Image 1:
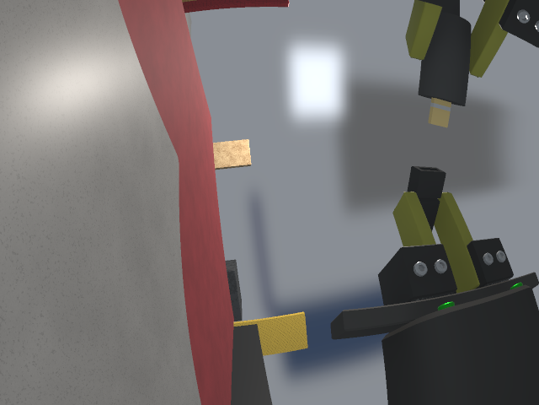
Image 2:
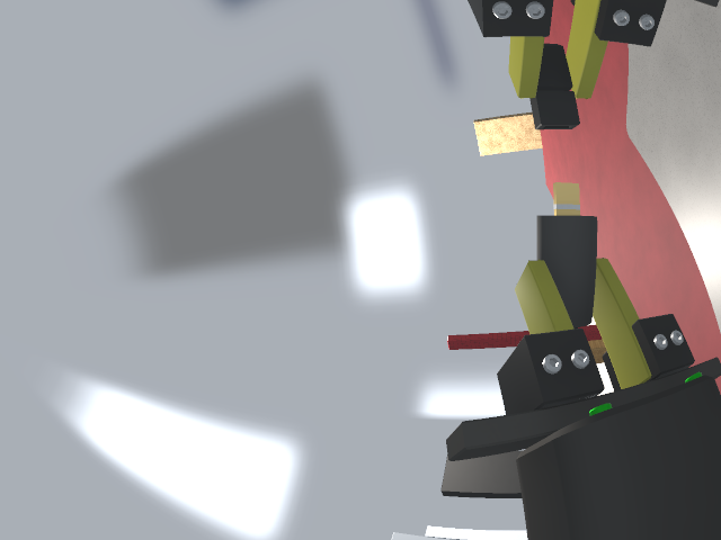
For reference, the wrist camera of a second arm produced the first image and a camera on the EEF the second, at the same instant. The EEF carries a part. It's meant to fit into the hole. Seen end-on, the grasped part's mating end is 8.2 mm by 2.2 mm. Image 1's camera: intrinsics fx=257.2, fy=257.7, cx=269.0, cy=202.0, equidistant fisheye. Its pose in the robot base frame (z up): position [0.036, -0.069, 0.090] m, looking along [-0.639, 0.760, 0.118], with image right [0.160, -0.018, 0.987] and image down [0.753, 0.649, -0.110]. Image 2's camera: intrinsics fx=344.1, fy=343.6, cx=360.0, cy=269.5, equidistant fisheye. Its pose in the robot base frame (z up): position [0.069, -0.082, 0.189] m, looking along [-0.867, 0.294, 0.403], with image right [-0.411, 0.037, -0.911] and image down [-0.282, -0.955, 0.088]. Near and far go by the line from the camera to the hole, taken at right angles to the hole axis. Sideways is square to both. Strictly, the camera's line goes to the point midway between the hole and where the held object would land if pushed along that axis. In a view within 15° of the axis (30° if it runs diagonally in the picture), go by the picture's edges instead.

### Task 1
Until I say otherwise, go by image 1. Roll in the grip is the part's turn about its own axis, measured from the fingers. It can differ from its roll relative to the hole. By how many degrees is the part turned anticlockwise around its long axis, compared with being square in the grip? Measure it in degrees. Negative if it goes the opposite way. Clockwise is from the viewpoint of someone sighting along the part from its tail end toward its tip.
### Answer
11
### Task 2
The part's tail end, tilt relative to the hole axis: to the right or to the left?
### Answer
right
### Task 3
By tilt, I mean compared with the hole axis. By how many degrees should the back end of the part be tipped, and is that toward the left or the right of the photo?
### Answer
4°, toward the left.
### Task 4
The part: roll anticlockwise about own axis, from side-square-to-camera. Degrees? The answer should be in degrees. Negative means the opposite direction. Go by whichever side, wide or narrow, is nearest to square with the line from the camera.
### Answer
33
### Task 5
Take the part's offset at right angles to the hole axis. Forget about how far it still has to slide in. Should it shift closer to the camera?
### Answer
No
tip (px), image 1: (437, 125)
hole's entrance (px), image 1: (429, 169)
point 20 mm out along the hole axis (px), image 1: (435, 119)
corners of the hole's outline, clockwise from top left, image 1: (417, 167), (435, 168), (440, 170), (422, 169)
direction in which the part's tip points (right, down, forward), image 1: [-0.06, 0.91, 0.42]
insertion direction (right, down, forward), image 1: [0.00, 0.92, 0.39]
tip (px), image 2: (566, 183)
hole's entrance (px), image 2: (557, 127)
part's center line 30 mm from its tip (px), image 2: (565, 280)
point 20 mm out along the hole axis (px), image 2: (565, 190)
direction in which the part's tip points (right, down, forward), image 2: [-0.03, -0.99, -0.13]
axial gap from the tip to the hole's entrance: 18.0 mm
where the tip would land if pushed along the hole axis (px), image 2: (558, 126)
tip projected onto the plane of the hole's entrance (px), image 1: (431, 170)
